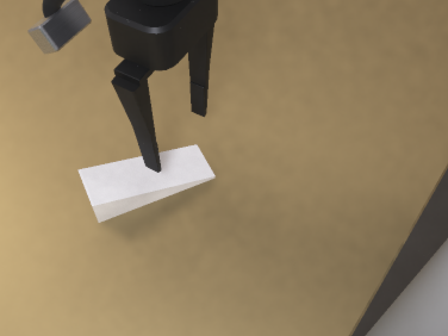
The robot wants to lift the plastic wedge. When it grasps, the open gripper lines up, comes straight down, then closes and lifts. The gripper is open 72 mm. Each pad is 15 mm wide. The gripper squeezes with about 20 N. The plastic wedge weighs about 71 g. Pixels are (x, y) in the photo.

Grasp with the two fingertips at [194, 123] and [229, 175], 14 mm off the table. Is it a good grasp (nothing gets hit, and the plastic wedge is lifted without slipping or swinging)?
No.
